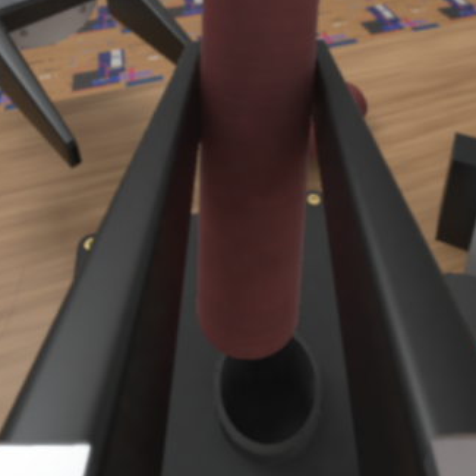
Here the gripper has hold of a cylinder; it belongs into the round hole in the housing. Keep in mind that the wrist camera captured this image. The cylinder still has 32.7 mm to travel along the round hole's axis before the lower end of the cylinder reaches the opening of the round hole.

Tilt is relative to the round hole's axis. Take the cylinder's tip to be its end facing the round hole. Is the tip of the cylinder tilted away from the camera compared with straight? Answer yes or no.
no

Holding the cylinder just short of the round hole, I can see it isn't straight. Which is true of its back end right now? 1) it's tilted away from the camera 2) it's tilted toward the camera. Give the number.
1

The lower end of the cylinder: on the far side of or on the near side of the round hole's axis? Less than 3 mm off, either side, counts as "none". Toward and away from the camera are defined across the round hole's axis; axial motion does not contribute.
none

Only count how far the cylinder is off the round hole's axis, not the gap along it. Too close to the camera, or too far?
Too far.

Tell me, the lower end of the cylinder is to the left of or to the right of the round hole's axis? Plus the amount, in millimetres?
5.3 mm left

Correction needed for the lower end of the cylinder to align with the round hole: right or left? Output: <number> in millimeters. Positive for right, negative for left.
+5.3

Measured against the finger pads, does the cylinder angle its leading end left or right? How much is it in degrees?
3° left

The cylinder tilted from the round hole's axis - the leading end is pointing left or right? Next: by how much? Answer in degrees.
3° left

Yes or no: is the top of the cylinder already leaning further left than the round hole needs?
no
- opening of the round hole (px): (267, 380)
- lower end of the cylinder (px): (248, 307)
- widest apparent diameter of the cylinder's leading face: 101 px
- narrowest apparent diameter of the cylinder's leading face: 92 px
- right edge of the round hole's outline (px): (315, 379)
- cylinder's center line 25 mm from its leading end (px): (251, 226)
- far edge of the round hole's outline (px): (266, 327)
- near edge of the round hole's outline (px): (269, 444)
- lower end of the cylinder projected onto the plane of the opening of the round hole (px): (249, 376)
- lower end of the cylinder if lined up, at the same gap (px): (267, 312)
